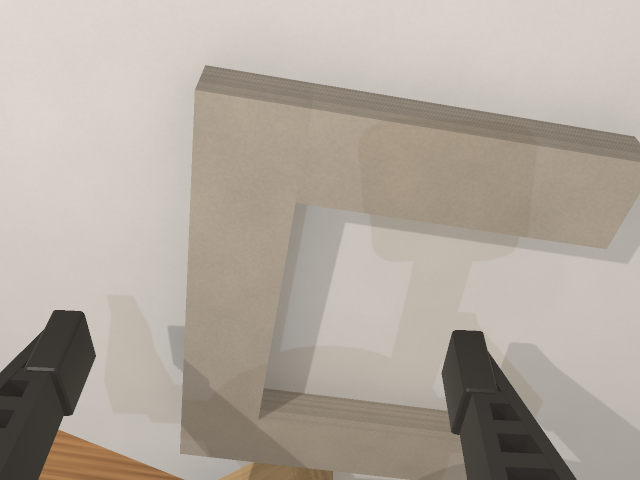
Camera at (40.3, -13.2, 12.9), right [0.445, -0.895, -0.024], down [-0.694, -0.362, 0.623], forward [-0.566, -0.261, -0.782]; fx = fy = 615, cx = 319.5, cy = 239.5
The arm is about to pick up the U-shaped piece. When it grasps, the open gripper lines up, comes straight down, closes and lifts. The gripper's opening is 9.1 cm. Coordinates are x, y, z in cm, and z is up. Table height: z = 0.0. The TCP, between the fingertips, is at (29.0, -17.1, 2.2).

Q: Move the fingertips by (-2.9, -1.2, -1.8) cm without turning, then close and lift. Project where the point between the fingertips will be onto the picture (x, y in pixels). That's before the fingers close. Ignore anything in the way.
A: (272, 368)

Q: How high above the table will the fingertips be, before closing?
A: 0.4 cm

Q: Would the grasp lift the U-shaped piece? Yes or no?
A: Yes
